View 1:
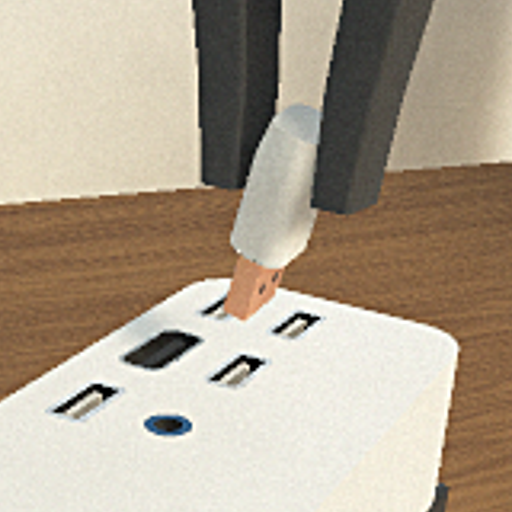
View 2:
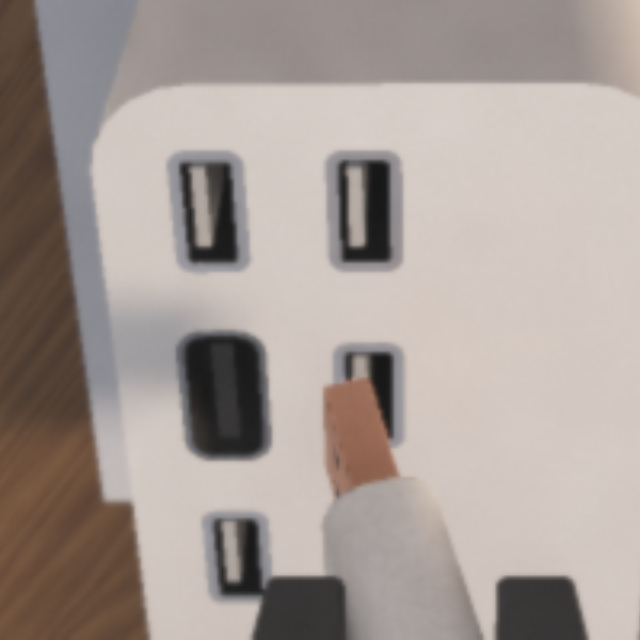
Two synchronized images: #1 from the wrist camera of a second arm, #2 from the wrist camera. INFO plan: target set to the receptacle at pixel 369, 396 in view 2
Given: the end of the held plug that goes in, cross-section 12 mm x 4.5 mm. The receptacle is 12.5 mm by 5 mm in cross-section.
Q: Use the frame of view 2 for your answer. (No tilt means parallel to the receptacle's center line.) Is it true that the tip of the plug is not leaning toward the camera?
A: No

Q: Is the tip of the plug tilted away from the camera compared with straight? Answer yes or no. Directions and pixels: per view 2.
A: no

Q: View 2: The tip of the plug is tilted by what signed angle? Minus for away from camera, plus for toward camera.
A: +5°

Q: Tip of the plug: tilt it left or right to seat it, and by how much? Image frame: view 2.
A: Right by 16°

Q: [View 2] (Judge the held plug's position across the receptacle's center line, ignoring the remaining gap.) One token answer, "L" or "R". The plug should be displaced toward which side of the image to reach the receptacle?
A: R

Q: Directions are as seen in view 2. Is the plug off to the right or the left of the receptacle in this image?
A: The left

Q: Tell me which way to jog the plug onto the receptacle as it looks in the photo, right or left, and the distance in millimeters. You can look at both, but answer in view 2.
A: Right, 2.2 millimeters

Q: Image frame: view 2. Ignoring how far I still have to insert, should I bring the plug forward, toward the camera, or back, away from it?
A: I should bring it back.
